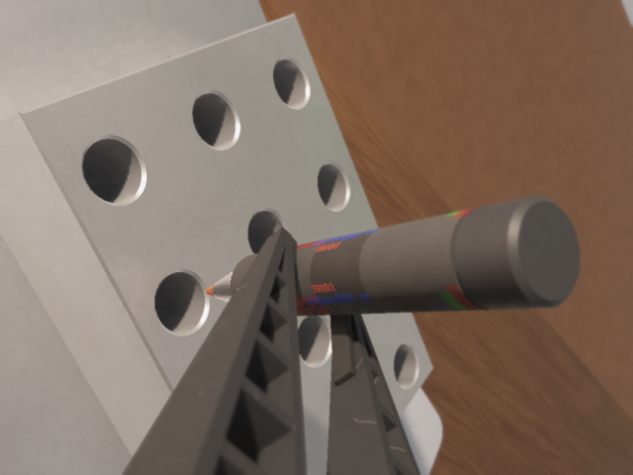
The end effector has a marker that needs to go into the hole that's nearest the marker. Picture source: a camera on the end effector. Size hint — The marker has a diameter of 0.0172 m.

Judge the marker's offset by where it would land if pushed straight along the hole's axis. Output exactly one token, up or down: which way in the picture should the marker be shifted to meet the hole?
down
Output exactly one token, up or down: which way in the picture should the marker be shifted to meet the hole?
down
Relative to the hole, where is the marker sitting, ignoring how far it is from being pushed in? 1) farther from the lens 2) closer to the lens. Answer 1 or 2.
1
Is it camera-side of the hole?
No.
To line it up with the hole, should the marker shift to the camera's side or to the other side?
the camera's side
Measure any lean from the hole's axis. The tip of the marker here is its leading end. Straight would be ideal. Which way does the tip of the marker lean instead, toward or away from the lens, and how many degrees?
Away from the lens, 15°
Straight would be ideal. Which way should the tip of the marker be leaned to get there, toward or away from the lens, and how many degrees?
Toward the lens, 15°
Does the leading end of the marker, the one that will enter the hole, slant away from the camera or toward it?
away
